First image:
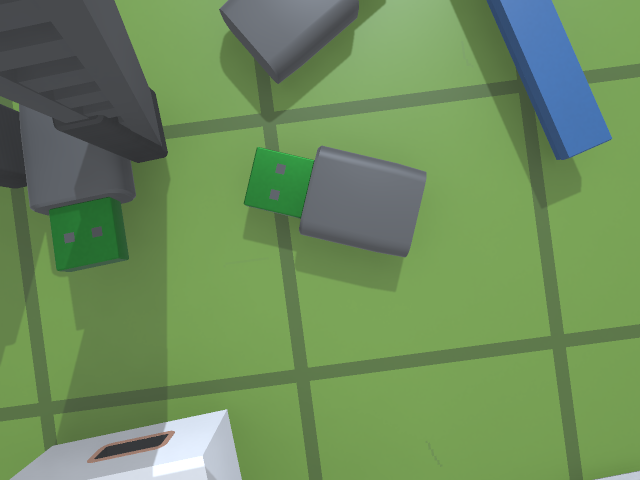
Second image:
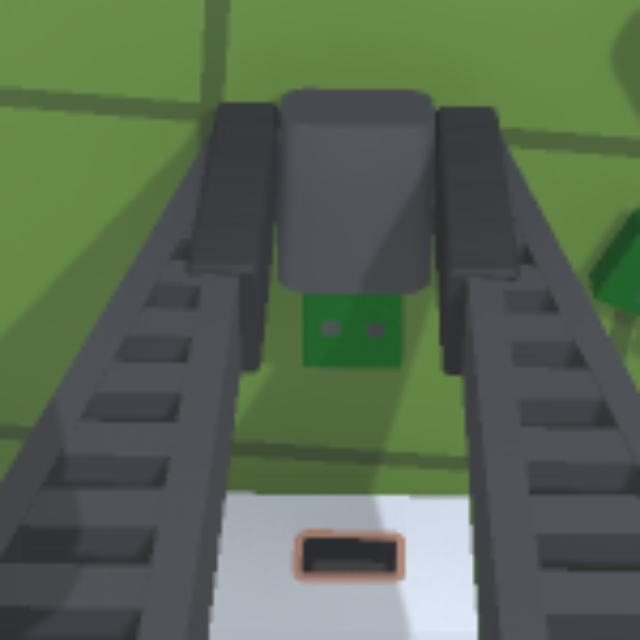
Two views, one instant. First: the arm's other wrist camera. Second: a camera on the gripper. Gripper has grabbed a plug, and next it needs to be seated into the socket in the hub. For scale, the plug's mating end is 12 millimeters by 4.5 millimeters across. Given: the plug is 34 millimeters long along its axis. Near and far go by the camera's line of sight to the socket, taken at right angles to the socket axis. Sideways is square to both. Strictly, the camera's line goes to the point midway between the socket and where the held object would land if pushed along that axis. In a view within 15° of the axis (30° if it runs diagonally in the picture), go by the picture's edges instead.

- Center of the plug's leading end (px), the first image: (93,265)
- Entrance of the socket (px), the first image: (132,446)
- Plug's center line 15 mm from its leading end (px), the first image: (83,190)
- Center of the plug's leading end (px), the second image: (352,357)
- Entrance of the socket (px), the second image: (349,556)
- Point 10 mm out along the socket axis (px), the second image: (350,503)
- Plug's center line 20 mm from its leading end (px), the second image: (355,214)
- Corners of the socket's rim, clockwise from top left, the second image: (303,537), (396,539), (397,574), (300,573)
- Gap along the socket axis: 35.3 mm
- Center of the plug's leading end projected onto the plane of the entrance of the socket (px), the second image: (349,556)
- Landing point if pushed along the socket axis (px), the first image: (131,446)

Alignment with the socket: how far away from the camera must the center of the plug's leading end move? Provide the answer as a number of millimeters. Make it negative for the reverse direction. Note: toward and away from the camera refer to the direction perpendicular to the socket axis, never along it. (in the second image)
0.1

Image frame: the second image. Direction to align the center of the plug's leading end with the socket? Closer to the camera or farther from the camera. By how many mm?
0.1 mm farther

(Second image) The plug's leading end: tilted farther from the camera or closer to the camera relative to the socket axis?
Closer

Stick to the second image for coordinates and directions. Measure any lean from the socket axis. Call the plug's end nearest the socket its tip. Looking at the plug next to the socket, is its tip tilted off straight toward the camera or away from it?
Its tip is tilted off toward the camera.

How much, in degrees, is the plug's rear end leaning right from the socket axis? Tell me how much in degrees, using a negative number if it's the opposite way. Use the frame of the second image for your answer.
0

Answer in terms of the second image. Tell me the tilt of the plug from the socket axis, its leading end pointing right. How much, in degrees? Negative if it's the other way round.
0

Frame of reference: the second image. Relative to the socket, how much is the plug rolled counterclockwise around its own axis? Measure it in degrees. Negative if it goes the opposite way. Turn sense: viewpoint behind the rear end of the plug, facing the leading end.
0

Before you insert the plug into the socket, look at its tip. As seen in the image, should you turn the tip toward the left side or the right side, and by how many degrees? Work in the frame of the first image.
The right side, 3 degrees

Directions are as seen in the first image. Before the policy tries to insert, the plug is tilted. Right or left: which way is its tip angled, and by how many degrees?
Left, 3 degrees
